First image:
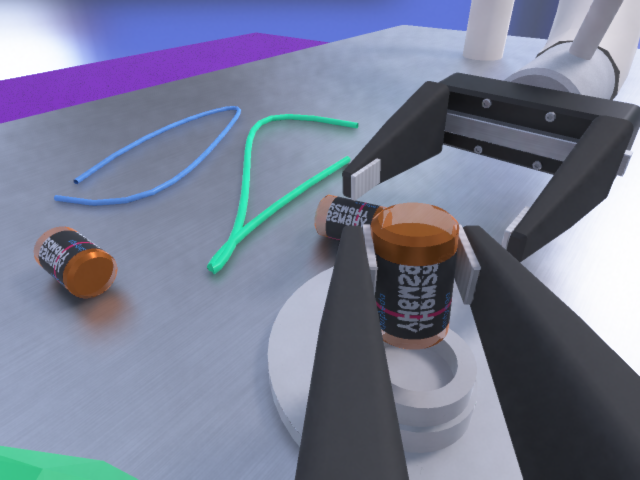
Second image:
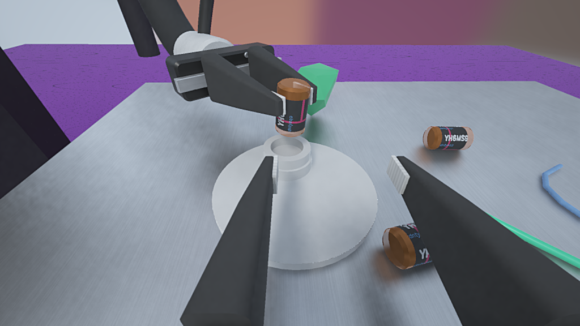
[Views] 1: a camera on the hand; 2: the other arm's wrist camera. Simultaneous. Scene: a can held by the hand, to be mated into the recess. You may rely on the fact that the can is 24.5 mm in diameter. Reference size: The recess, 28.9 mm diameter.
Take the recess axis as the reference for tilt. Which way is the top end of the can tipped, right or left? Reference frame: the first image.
It's tipped left.
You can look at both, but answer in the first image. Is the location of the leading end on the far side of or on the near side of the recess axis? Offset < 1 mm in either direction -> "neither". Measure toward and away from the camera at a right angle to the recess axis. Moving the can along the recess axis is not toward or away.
Near side
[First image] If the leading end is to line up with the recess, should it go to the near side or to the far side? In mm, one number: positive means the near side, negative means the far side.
-2
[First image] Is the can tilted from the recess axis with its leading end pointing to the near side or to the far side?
Near side
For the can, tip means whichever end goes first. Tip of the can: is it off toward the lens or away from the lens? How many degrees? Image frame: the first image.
Toward the lens, 2°
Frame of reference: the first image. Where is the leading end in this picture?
(409, 327)
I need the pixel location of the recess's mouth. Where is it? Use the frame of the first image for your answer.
(414, 357)
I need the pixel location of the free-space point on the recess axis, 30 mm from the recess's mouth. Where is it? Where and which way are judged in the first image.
(425, 288)
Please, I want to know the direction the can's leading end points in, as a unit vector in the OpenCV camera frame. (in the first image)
[0.06, 0.86, 0.50]
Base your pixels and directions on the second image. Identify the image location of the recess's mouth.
(286, 146)
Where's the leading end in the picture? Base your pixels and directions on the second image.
(289, 130)
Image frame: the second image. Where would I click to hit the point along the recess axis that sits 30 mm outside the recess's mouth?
(287, 115)
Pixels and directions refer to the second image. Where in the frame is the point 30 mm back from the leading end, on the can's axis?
(293, 96)
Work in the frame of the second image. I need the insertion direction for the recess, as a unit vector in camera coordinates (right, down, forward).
[-0.01, 0.77, 0.64]
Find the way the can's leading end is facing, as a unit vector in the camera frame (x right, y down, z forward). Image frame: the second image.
[-0.09, 0.77, 0.63]
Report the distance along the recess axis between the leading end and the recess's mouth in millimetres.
15 mm
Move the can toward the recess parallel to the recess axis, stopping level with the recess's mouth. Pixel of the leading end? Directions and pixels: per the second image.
(289, 144)
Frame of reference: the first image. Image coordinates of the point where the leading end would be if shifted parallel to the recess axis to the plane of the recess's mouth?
(404, 358)
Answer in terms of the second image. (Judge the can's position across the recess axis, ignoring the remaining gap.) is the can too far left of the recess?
no
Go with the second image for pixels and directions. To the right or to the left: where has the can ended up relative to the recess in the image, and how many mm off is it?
To the right, 2 mm
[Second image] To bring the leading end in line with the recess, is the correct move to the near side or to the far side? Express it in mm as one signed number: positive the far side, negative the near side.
-3
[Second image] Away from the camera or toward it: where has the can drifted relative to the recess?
Away from it
